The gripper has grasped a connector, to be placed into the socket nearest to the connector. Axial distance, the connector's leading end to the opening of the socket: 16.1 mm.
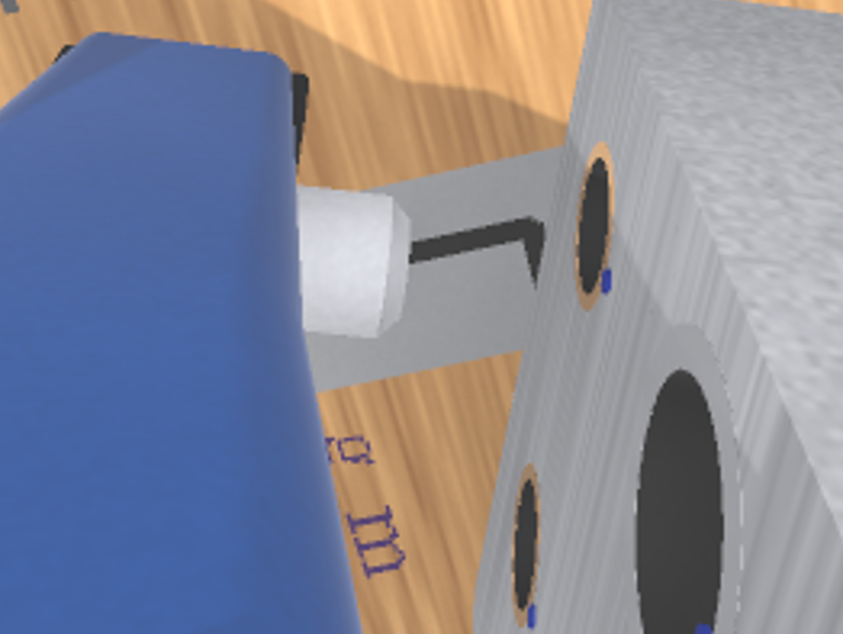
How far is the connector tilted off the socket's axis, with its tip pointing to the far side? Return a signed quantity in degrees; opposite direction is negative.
0
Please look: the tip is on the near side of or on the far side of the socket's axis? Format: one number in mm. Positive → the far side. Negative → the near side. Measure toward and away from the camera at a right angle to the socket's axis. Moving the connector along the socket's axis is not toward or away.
-4.3
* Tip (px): (404, 269)
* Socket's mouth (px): (593, 225)
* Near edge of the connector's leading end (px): (407, 270)
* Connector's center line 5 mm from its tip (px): (343, 261)
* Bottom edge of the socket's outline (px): (587, 294)
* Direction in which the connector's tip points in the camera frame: [0.99, 0.13, 0.05]
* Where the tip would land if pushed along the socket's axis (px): (598, 291)
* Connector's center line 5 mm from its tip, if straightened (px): (343, 261)
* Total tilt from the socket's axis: 0°
